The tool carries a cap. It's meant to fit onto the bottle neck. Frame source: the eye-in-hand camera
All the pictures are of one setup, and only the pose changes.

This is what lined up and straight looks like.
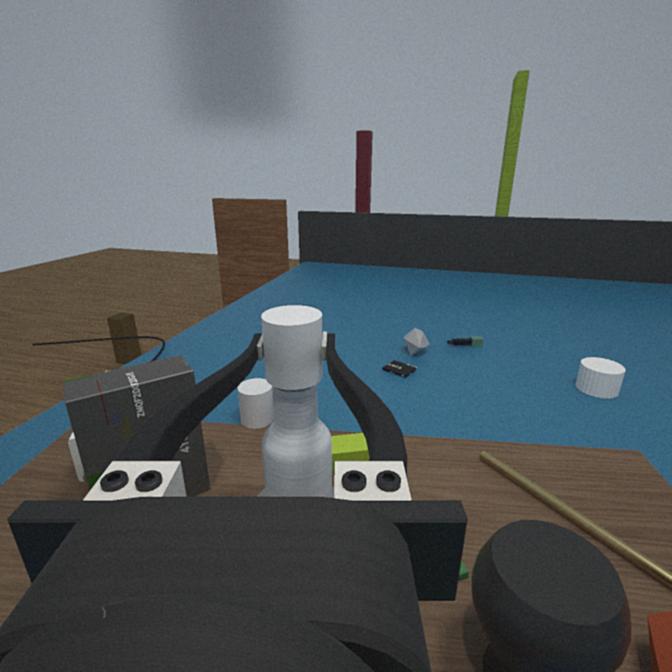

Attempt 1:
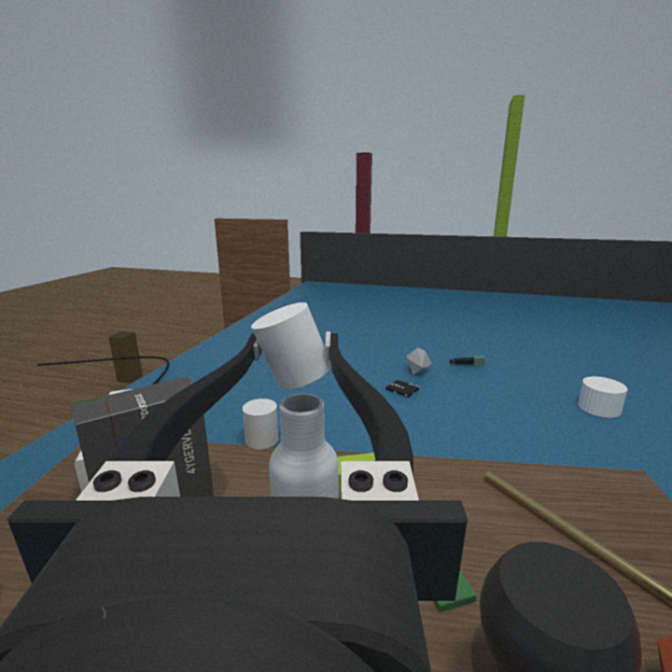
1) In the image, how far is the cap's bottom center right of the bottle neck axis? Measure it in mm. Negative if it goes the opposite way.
+1.9
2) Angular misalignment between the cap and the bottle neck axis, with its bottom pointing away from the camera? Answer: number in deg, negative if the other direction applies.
-2
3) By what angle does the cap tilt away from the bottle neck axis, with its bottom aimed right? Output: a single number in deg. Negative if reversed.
+20
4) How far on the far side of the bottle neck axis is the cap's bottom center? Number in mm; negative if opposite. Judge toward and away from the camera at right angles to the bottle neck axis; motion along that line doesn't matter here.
-0.3
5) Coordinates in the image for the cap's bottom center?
(304, 374)
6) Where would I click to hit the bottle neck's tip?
(301, 403)
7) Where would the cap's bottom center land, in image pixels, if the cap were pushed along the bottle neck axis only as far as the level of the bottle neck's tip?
(305, 403)
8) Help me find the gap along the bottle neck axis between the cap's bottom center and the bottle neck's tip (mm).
15.3 mm

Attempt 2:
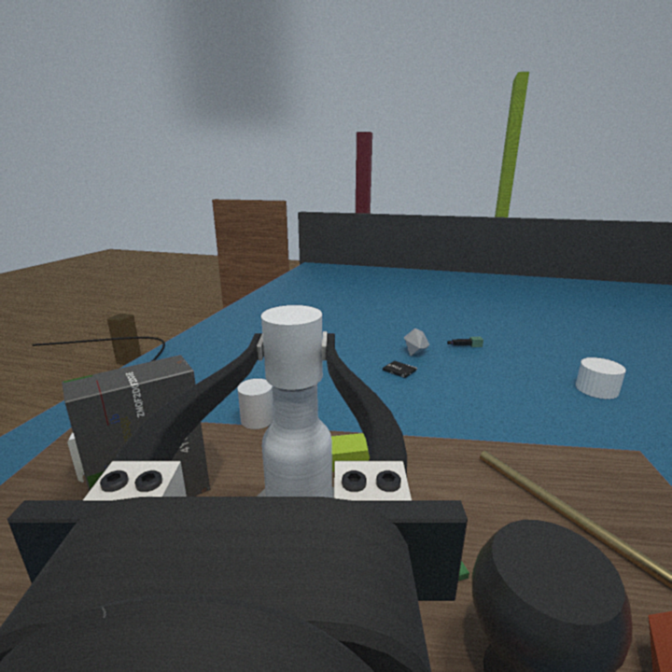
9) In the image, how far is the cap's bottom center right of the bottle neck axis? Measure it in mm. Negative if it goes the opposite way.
0.0
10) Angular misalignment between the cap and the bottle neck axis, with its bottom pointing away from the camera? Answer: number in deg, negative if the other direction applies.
0
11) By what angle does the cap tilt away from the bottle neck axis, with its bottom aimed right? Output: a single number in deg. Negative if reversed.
0
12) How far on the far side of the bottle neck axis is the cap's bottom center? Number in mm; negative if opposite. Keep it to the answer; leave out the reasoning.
0.0
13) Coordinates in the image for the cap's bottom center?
(294, 376)
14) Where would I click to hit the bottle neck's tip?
(294, 381)
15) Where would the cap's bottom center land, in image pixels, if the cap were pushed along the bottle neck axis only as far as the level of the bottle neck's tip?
(294, 381)
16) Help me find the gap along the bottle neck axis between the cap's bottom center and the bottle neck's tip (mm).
2.5 mm
